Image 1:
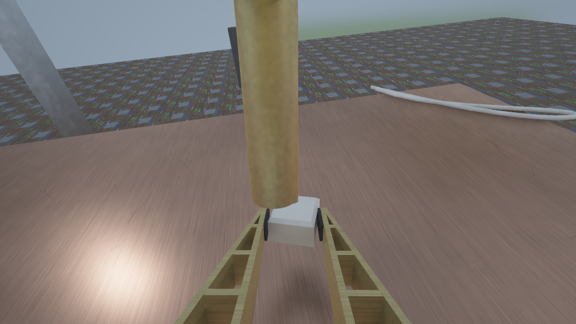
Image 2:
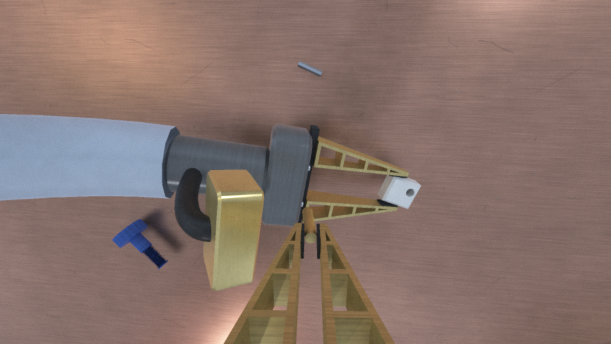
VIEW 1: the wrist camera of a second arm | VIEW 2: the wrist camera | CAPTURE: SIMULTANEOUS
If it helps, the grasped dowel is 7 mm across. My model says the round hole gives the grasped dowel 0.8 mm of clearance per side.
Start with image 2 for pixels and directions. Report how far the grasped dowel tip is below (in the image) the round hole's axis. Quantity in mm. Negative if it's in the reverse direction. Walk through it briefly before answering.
Tip at x=307, y=211, round hole at x=410, y=192
Gap along the axis ≈ 68.0 mm
Pushed straight in, it lands at x=302, y=176
Its miss has a component of 19.6 px toward the top of the picture
Scale that way ≈ 0.98 px/mm
Offset = 19.6 / 0.98 = 20.0 mm
So: -20.0
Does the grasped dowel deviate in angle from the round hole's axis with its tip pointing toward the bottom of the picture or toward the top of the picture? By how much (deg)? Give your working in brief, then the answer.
Tip at x=307, y=211
30 mm back along its center line: x=310, y=236
If it were straight, that would be at x=310, y=236
The difference has a component of 0.0 px toward the top of the picture
At about 1.49 px/mm, that's 0.0 / 1.49 = 0.0 mm
Its back end leans asin(0.0 / 30) = 0° that way
So: 0°
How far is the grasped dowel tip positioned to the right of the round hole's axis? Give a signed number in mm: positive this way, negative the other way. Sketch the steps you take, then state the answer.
Tip at x=307, y=211, round hole at x=410, y=192
Gap along the axis ≈ 68.0 mm
Pushed straight in, it lands at x=302, y=176
Its miss has a component of 108.9 px left
Scale that way ≈ 1.05 px/mm
Offset = 108.9 / 1.05 = 103.7 mm
So: -103.7
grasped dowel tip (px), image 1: x=275, y=195
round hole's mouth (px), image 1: x=291, y=200
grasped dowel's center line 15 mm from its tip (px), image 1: x=270, y=92
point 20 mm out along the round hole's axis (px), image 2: x=419, y=201
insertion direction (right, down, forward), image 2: [-0.07, -0.34, 0.94]
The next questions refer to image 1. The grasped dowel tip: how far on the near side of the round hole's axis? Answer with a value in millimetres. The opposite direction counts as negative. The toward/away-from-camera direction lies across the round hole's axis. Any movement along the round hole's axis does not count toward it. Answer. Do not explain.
105.9
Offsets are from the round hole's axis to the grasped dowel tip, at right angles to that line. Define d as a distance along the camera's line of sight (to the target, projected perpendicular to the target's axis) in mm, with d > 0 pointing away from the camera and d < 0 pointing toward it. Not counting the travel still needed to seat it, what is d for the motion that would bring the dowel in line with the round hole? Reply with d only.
105.9
